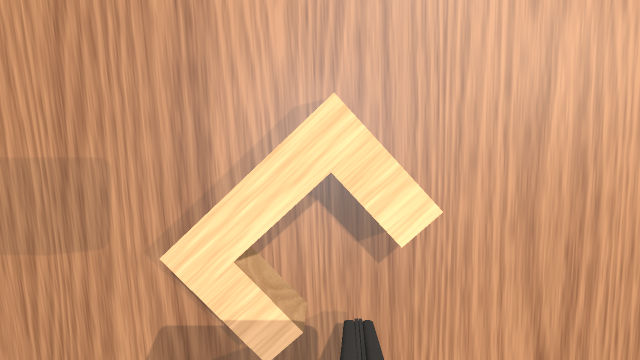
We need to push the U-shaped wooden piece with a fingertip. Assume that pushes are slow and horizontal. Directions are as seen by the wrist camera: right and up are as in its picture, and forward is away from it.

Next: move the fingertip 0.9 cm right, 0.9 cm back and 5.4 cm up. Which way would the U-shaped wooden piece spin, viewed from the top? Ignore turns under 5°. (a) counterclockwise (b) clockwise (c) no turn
a

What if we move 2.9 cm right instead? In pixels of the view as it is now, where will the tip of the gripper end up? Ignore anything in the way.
(438, 337)
